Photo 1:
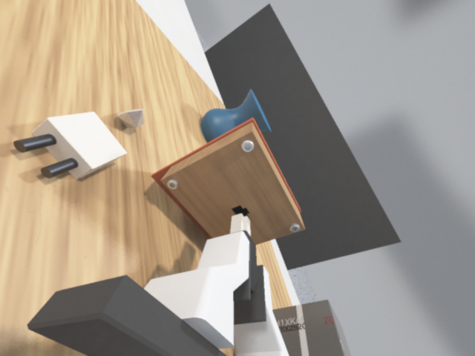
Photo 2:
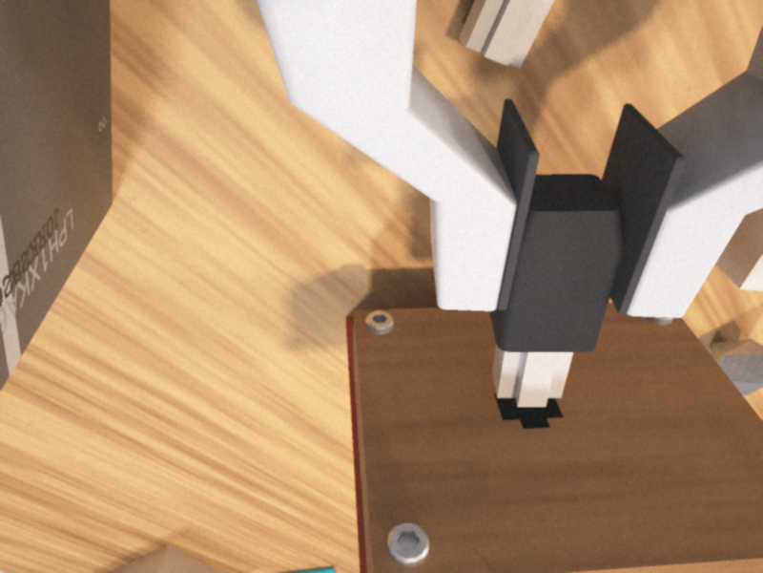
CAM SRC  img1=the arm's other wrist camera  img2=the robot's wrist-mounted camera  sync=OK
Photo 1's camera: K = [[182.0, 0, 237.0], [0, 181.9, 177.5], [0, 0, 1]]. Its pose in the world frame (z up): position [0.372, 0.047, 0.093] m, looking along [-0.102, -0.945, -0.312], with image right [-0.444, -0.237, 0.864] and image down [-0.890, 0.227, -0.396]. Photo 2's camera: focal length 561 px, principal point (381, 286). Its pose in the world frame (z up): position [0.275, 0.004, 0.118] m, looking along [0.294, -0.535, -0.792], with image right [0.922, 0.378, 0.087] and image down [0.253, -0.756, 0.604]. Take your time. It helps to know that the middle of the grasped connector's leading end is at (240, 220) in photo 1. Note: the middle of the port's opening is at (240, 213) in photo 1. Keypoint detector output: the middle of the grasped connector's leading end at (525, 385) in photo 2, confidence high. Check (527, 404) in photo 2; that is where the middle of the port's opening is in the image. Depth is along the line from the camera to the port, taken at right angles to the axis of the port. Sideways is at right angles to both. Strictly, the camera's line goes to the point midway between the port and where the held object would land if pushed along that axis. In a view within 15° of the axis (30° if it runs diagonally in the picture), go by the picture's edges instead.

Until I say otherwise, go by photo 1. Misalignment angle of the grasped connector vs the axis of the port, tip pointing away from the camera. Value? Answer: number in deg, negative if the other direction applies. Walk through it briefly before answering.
If it were straight, the grasped connector would be seen about 45° from end-on
It's seen about 47° from end-on
Its back end leans 47 - 45 = 2° farther from the camera, so its tip points closer to the camera
So: -2
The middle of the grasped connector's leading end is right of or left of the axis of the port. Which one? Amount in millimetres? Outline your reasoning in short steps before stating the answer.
Tip at (240, 220), port at (240, 213)
Gap along the axis ≈ 5.3 mm
Pushed straight in, it lands at (240, 214)
Its miss has a component of 0.7 px right
Scale that way ≈ 1.53 px/mm
Offset = 0.7 / 1.53 = 0.5 mm
So: 0.5 mm right
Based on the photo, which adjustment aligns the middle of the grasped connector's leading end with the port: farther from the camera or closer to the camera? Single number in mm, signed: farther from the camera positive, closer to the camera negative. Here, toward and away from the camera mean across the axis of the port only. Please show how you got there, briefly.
Photo 1: tip at (240, 220), port at (240, 213)
Photo 2: tip at (525, 385), port at (527, 404)
Let g be the gap along the axis, d the offset away from photo 1's camera, and s the offset to the right in photo 1
s ≈ 0.5 mm
In photo 1 it looks 4.6 mm out along the axis: 0.68 g + 0.74 d = 4.6
In photo 2 it looks -1.4 mm across the axis (right is positive): -1.0 d - 0.08 s = -1.4
Solving: g = 5.3 mm, d = 1.4 mm
So: -1.4
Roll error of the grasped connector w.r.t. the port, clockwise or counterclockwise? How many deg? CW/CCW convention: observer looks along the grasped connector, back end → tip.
6° clockwise
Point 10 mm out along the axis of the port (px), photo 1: (239, 224)
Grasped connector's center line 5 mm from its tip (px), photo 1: (240, 226)
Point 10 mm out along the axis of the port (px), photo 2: (538, 368)
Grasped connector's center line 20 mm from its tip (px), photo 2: (542, 301)
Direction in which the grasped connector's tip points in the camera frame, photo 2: [0.01, 0.80, 0.61]
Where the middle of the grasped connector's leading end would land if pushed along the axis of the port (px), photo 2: (520, 403)
